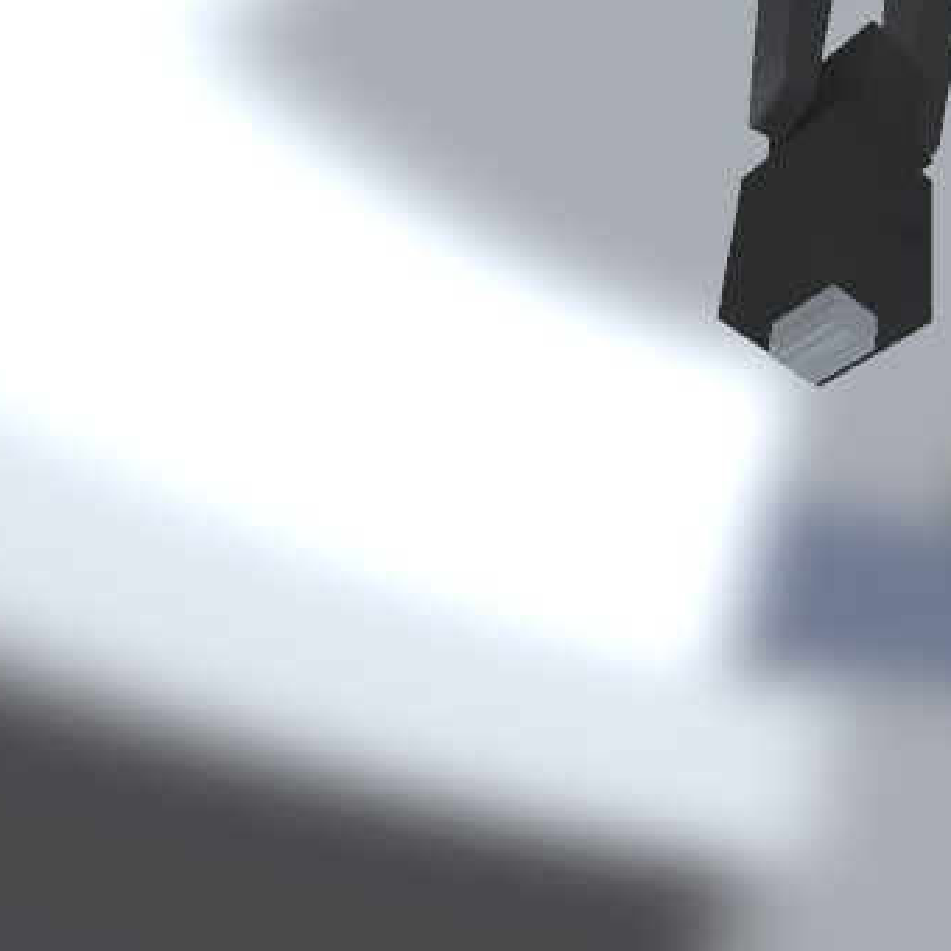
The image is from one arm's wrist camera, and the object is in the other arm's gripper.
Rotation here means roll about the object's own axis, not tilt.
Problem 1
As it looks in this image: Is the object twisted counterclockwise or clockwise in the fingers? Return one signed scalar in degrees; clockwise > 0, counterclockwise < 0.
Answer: +16

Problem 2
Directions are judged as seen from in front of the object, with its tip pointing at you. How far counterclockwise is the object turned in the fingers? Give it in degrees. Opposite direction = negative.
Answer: -16
